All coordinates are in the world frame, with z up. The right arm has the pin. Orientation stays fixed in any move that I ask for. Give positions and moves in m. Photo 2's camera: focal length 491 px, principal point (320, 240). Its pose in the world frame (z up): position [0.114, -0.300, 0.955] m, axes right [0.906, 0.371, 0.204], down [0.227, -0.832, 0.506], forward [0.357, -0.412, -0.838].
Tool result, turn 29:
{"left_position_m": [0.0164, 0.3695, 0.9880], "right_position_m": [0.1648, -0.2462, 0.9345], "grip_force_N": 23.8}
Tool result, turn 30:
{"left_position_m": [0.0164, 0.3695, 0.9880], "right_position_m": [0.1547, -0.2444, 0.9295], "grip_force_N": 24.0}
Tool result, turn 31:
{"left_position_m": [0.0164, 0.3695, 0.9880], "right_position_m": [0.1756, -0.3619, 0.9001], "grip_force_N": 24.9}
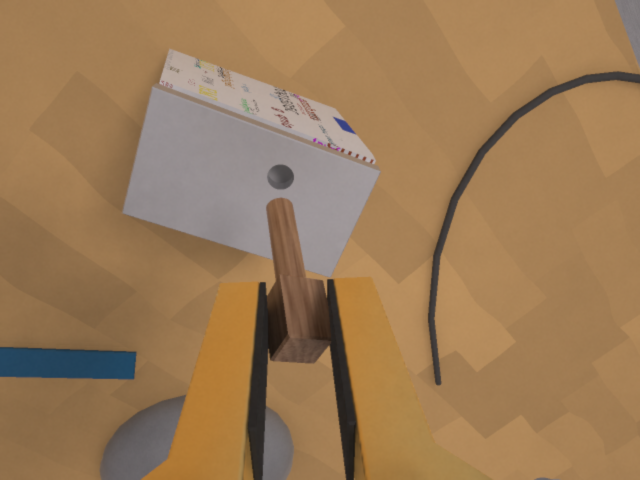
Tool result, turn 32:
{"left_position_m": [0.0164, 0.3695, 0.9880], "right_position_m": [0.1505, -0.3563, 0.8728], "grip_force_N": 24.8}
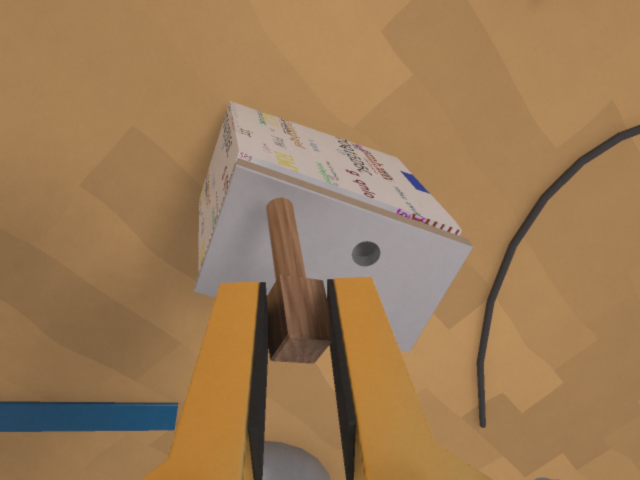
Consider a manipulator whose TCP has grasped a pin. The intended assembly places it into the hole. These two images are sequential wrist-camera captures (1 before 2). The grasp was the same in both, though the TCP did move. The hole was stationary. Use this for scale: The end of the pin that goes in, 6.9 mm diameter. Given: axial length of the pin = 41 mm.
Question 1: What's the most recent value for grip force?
24.8 N
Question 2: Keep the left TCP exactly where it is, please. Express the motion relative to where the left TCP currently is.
[0.0000, 0.0000, 0.0000]
